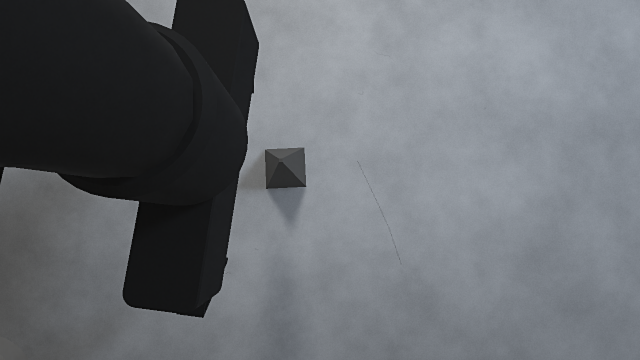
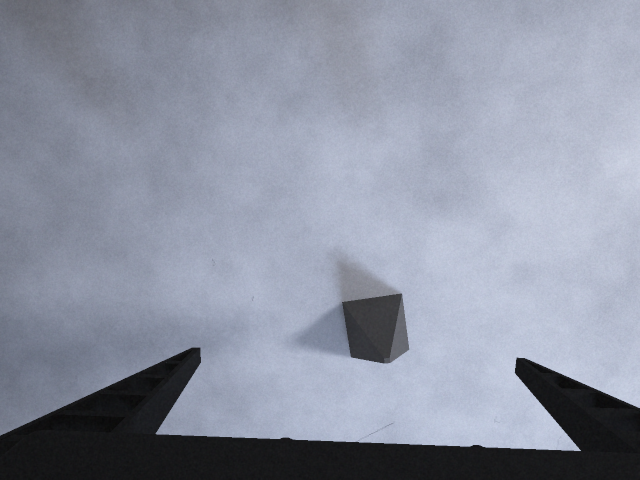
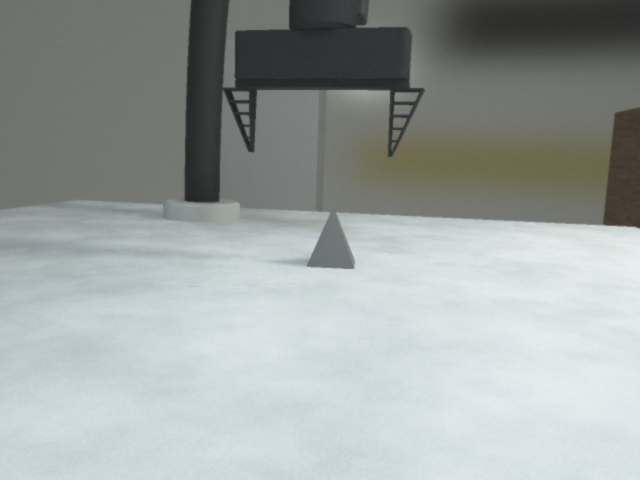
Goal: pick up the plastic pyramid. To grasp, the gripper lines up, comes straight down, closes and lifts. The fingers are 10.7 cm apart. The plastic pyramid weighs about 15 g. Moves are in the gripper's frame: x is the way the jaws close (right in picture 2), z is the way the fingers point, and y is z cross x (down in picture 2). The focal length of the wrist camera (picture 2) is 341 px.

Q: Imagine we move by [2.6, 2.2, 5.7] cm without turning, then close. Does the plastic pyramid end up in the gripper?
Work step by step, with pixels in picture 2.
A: Open fingertips: [293, 343] and [503, 349]
Their height above the table: 2.3 cm
Way in: clear.
The fingers overlap it by 1.7 cm from their tips.
Width at the pads: 1.6 cm
Once gripped, the pads press on it about 25° from head-on.
Weight: about 15 g
Center of mass: [378, 333], 0.1 cm horizontally from the middle of where it's gripped
The pads can hold that.
Answer: Yes.

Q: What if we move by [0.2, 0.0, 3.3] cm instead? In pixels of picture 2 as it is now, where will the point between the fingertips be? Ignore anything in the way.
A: [354, 322]

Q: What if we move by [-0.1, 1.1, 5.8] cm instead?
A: [344, 322]
